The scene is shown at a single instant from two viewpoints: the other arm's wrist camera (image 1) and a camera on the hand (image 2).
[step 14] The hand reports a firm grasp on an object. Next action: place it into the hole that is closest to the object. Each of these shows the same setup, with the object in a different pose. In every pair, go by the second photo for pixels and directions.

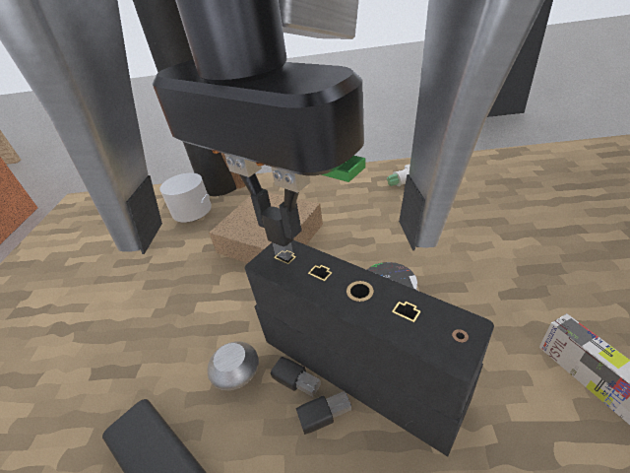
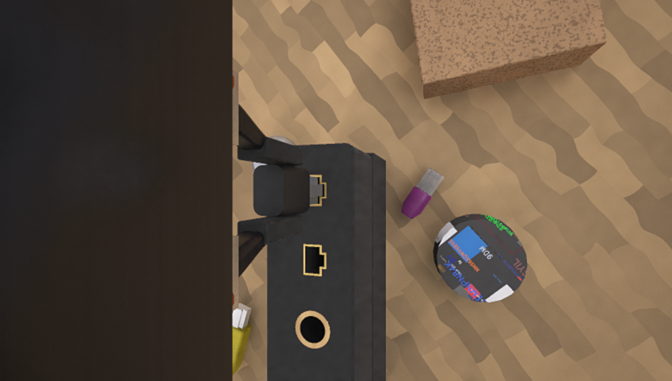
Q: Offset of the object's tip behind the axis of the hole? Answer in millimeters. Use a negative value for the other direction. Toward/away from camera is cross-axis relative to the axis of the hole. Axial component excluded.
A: 0.0
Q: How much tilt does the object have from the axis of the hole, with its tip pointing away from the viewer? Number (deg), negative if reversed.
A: 0.0
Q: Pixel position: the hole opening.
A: [312, 190]
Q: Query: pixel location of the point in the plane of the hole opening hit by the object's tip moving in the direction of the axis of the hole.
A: [312, 190]
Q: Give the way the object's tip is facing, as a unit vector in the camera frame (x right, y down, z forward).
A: [0.30, 0.00, 0.95]

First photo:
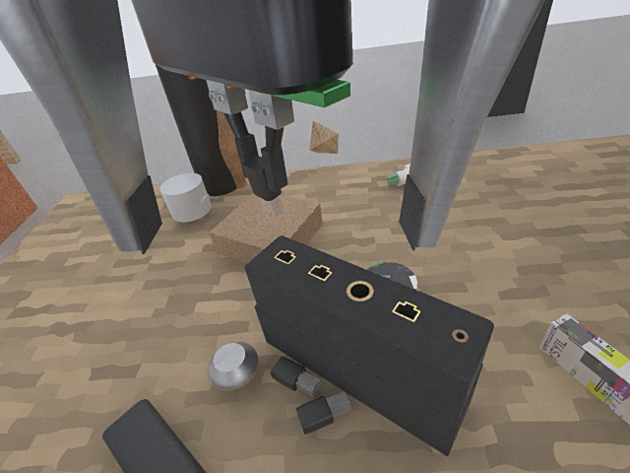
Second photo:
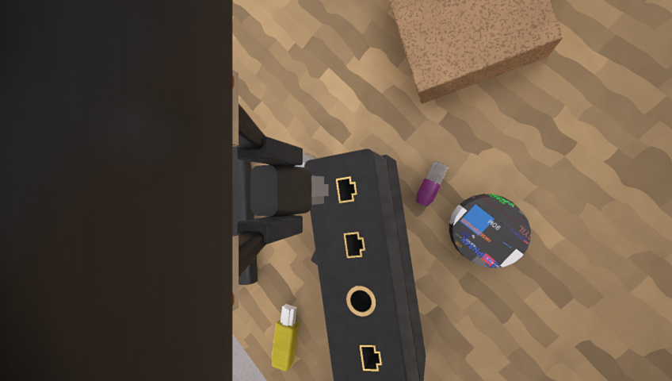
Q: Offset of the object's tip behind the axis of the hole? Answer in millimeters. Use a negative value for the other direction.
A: +0.1
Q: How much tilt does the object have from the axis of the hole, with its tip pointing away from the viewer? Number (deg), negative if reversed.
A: -6.2
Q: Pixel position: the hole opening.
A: [344, 189]
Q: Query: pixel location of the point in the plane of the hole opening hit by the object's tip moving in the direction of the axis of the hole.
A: [344, 189]
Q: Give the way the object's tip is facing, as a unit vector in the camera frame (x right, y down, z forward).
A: [0.42, -0.01, 0.91]

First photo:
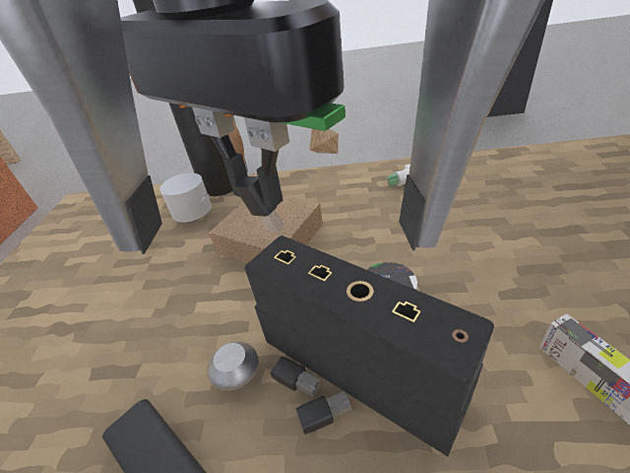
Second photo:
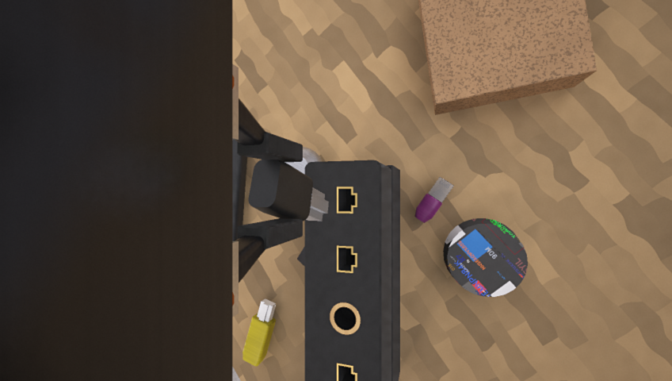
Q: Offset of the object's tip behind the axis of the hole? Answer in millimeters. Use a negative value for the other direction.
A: +4.3
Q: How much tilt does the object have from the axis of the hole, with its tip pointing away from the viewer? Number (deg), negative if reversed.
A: -6.1
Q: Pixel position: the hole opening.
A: [344, 200]
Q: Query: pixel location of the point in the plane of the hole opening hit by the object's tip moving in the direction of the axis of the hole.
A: [337, 204]
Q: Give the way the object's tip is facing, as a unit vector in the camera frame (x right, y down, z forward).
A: [0.42, 0.27, 0.87]

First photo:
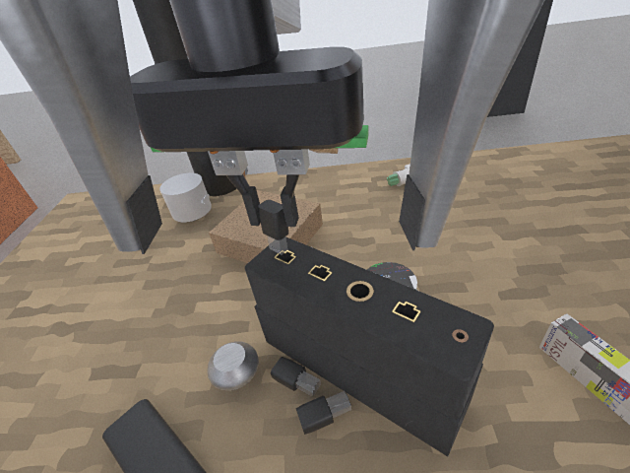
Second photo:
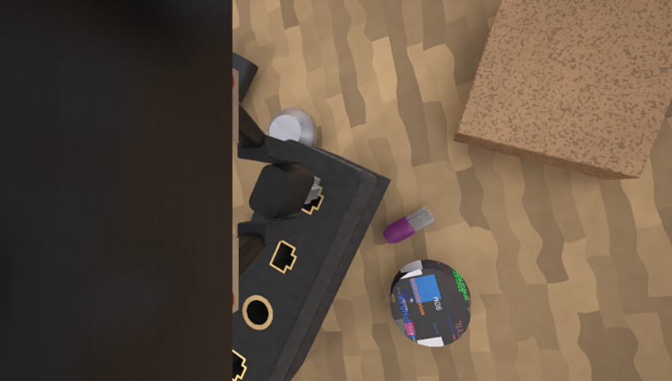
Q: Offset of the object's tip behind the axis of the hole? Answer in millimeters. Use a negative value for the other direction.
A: -2.3
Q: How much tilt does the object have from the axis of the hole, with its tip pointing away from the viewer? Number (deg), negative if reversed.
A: +1.4
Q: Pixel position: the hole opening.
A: [308, 197]
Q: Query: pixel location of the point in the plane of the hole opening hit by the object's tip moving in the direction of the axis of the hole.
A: [313, 187]
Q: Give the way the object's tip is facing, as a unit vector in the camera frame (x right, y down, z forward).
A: [0.27, -0.04, 0.96]

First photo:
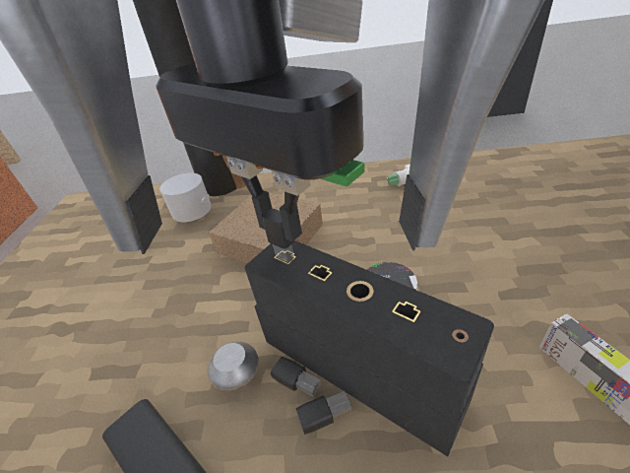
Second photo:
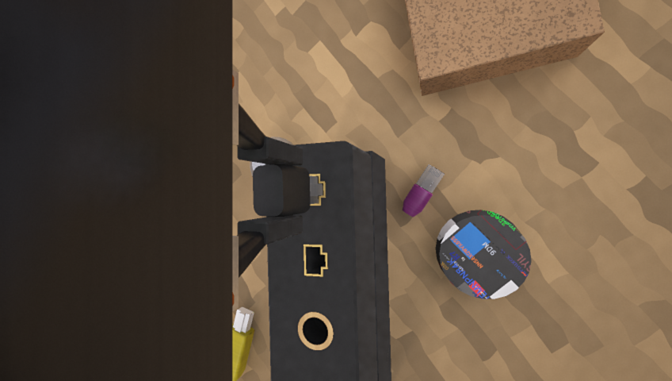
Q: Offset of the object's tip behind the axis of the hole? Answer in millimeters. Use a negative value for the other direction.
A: -0.1
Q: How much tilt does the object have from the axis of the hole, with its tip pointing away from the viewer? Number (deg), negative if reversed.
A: -0.3
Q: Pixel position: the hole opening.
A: [311, 189]
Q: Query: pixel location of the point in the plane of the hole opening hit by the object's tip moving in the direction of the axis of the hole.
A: [311, 190]
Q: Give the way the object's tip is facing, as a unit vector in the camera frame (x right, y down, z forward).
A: [0.31, -0.01, 0.95]

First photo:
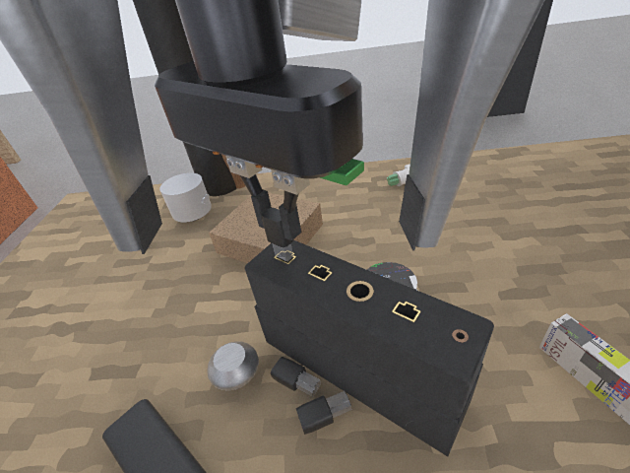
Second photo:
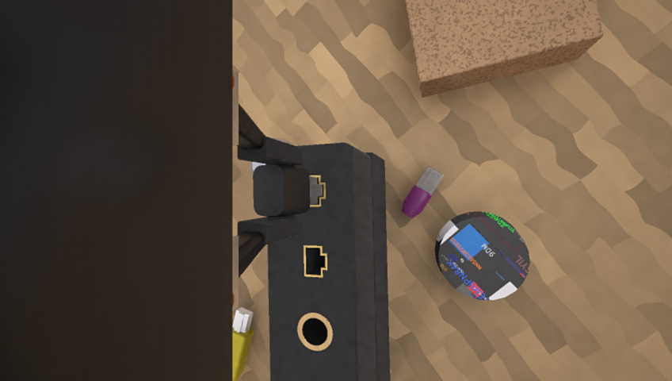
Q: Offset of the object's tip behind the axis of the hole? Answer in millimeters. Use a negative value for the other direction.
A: 0.0
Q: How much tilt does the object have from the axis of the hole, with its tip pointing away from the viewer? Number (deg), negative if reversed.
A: 0.0
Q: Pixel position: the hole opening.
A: [311, 191]
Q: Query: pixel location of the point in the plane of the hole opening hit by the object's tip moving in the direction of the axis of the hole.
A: [311, 190]
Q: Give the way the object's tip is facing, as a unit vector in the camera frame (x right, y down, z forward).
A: [0.30, 0.00, 0.95]
